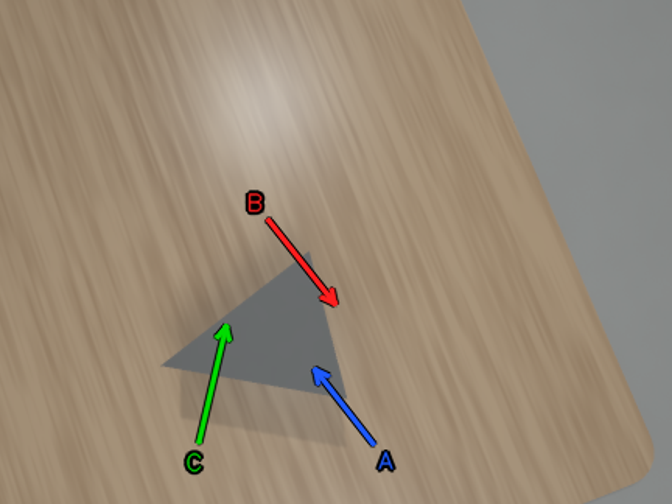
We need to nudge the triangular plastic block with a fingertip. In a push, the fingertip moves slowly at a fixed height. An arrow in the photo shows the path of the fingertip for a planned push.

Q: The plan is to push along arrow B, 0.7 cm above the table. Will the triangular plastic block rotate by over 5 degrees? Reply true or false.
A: true
